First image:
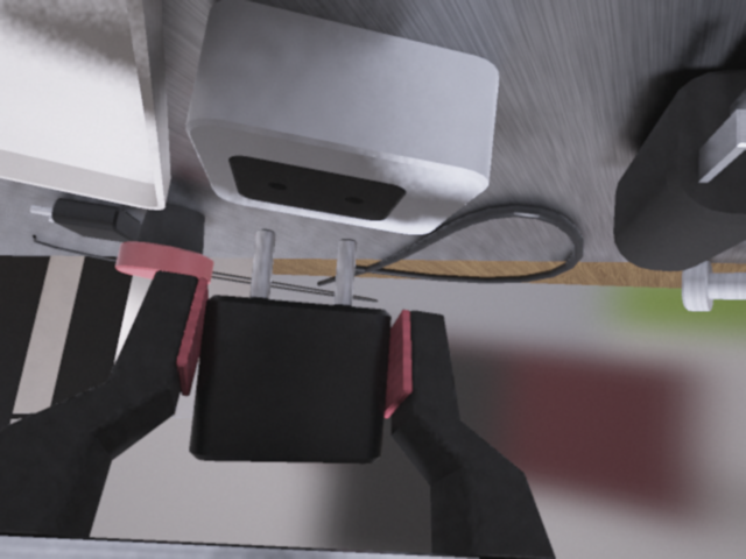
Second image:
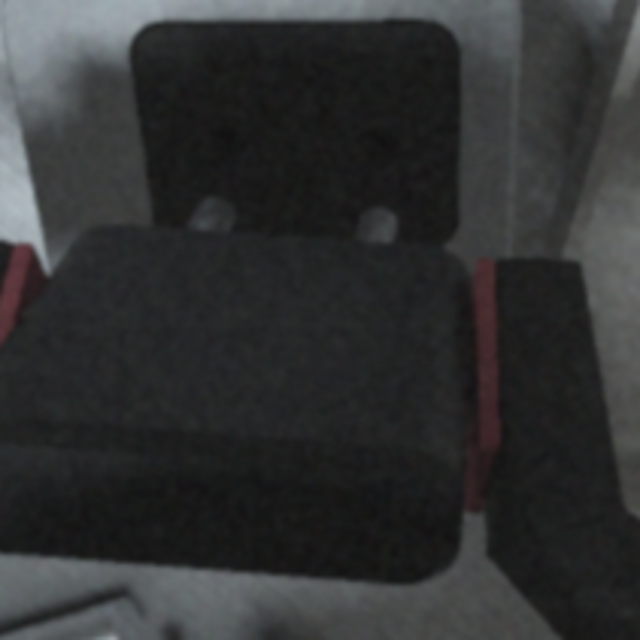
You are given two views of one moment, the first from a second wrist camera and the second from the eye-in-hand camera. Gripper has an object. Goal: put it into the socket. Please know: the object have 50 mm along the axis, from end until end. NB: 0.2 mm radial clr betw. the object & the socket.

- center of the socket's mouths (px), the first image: [316, 193]
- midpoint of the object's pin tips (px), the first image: [308, 235]
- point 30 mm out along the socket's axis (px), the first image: [297, 314]
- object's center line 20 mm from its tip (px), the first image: [300, 321]
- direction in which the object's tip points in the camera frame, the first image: [0.07, -0.99, 0.12]
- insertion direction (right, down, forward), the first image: [0.13, -0.98, 0.16]
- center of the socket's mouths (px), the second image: [300, 142]
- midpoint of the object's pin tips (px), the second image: [297, 216]
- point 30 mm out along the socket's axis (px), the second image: [272, 270]
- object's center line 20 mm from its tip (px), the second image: [265, 308]
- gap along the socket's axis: 11.7 mm
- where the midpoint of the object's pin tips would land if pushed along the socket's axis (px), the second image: [306, 171]
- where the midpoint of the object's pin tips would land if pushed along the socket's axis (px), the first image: [315, 187]
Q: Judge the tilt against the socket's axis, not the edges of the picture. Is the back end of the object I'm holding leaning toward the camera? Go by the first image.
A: No.
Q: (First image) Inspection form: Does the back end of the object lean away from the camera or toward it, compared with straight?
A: The back end leans 2° away from the camera.
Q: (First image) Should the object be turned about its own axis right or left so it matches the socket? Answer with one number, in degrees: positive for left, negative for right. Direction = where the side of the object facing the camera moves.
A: 3
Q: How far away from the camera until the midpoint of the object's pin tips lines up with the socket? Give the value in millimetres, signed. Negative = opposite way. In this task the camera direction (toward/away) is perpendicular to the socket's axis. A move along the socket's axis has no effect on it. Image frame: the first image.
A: 4.1
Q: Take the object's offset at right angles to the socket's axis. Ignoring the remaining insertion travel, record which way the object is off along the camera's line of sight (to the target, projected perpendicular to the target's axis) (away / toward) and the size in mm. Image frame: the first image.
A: Toward, 4.1 mm
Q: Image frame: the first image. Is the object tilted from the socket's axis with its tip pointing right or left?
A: left
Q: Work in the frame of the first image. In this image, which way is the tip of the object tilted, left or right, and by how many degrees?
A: Left, 4 degrees
